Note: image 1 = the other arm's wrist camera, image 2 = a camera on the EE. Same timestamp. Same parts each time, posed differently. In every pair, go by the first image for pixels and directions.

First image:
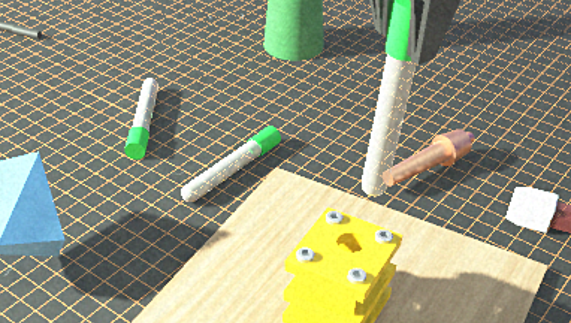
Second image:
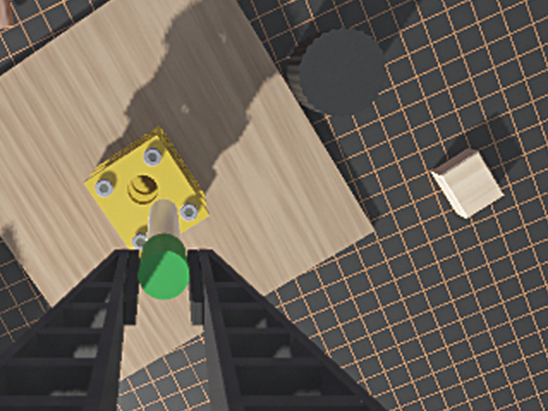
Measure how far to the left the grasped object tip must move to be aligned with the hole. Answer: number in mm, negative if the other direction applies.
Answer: 5.0

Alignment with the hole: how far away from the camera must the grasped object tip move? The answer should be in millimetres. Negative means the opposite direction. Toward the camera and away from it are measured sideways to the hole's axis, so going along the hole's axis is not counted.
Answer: 6.6
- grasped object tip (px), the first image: [372, 193]
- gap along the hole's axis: 29.8 mm

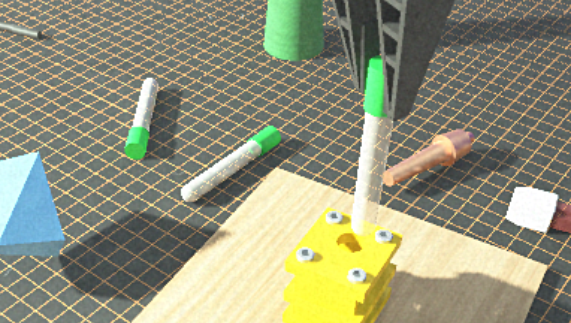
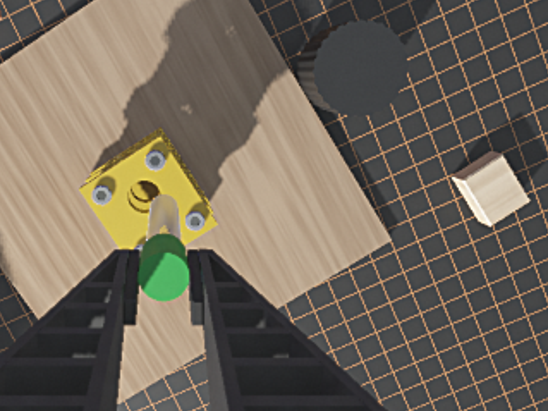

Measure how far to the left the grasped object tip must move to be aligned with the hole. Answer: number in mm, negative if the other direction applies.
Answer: 3.5

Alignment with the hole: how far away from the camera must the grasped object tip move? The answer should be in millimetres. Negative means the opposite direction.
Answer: 5.5

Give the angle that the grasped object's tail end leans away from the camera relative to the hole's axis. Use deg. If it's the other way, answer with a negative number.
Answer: 0
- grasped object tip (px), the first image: [362, 232]
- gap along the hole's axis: 10.3 mm

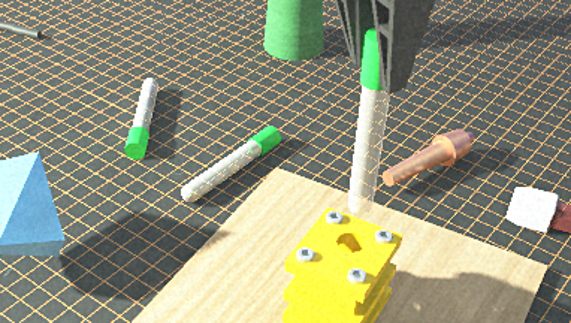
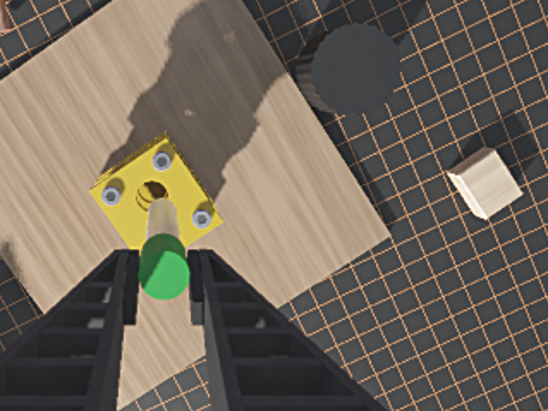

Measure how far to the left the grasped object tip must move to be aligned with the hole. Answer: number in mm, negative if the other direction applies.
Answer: 1.4

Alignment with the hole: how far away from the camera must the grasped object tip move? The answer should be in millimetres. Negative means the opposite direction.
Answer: 3.1

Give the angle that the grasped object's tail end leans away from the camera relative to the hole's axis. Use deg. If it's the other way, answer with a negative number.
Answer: 0
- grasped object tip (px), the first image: [359, 212]
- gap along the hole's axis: 17.7 mm

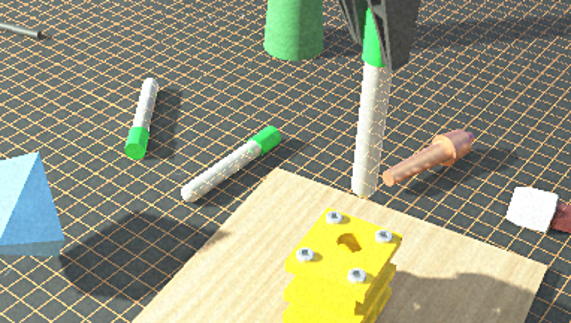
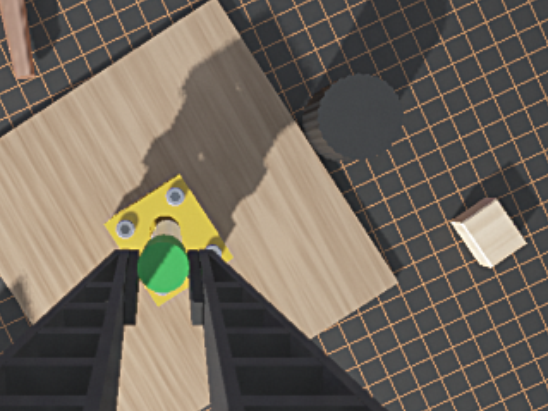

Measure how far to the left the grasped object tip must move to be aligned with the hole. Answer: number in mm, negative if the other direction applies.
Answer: 1.8

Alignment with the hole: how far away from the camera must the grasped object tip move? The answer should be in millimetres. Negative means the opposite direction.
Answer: -0.4

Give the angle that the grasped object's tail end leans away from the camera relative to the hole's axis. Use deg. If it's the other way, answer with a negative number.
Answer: 1
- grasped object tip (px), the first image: [362, 194]
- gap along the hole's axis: 23.0 mm
